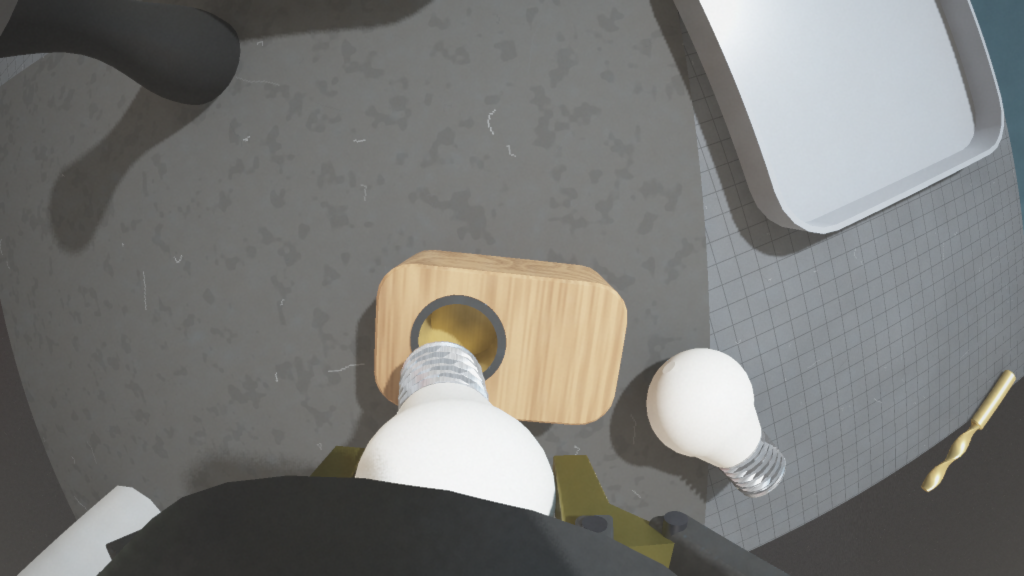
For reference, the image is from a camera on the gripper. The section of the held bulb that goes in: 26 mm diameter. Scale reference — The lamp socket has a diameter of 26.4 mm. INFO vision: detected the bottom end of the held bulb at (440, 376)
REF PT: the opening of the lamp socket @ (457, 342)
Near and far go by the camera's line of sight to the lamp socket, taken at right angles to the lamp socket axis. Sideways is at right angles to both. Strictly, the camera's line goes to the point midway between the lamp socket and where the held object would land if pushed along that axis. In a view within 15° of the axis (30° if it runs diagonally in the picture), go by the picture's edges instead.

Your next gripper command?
Swing the held bulb's rear end 12.9° to the left and 4.5° toward the viewer, pivoting on its leading end. Move the held bulb 1.3 mm to the right and 7.8 mm toward the viewer. Then guide it straight in.

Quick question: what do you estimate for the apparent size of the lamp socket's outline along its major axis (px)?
80

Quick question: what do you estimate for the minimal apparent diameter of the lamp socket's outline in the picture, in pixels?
75

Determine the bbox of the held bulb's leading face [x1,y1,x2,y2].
[403, 342, 478, 407]

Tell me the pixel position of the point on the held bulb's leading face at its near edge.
(453, 344)

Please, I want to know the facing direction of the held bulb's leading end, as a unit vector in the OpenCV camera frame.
[-0.19, -0.34, 0.92]

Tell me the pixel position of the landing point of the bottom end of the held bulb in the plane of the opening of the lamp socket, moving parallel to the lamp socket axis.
(446, 362)

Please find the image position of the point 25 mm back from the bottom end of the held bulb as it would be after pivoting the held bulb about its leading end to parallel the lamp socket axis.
(427, 410)

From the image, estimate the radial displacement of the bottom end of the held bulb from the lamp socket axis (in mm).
7.9
